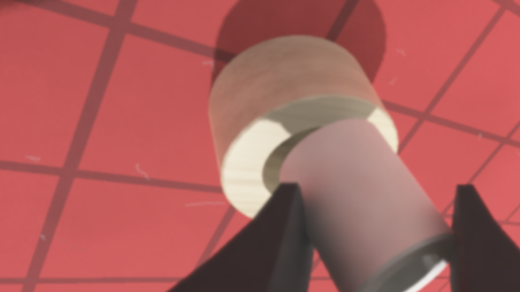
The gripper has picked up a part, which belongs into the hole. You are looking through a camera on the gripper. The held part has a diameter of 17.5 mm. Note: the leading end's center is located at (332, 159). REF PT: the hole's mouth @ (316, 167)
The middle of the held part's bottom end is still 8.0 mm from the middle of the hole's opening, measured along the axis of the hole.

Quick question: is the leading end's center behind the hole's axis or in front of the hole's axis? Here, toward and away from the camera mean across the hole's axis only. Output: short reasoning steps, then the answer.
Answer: Leading end at (332, 159), hole at (316, 167)
Gap along the axis ≈ 8.0 mm
Pushed straight in, it lands at (319, 127)
Its miss has a component of 35.6 px toward the viewer
Scale that way ≈ 3.96 px/mm
Offset = 35.6 / 3.96 = 9.0 mm
Answer: In front
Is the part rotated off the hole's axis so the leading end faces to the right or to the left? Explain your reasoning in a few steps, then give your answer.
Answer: Leading end at (332, 159)
20 mm back along its center line: (397, 262)
If it were straight, that would be at (376, 264)
The difference has a component of 21.4 px to the right
At about 7.54 px/mm, that's 21.4 / 7.54 = 2.8 mm
Its tail end leans asin(2.8 / 20) = 8° that way, so its leading end points to the left
Answer: Left
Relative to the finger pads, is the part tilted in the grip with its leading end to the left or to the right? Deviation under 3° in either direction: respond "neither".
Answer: Left
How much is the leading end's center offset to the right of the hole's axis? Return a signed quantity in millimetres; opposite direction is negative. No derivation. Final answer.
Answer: 2.9
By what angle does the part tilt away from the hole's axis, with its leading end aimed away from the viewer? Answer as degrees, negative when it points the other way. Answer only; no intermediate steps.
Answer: -8
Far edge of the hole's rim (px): (329, 197)
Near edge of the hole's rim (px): (301, 131)
